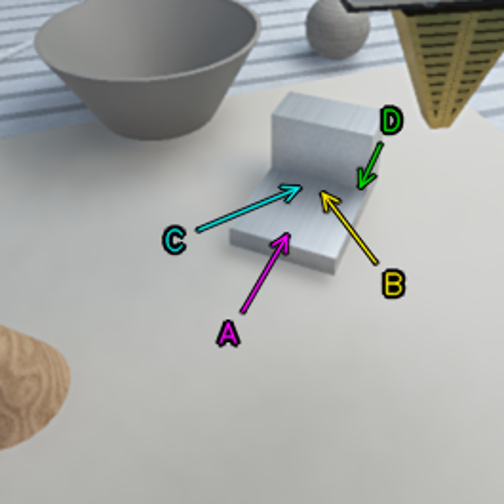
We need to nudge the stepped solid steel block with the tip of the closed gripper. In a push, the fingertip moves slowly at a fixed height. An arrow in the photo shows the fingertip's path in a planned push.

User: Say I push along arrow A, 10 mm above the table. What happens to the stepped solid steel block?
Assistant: It slides along with almost no turn.
